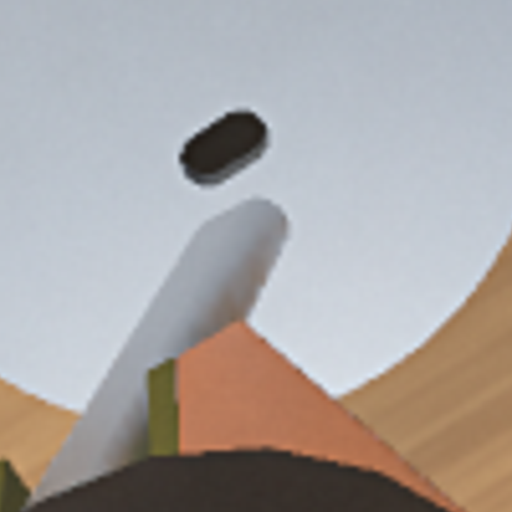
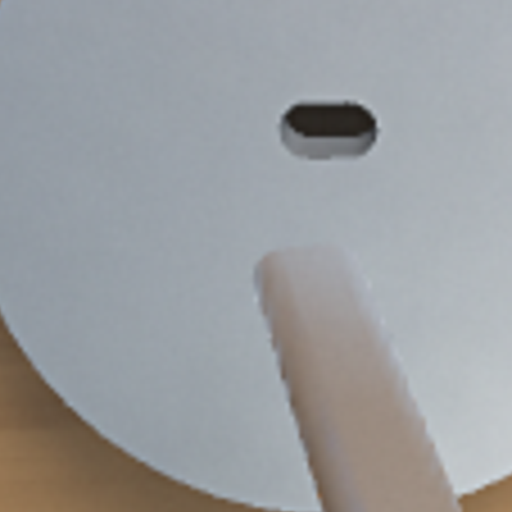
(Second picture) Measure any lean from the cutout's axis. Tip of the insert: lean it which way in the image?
Right
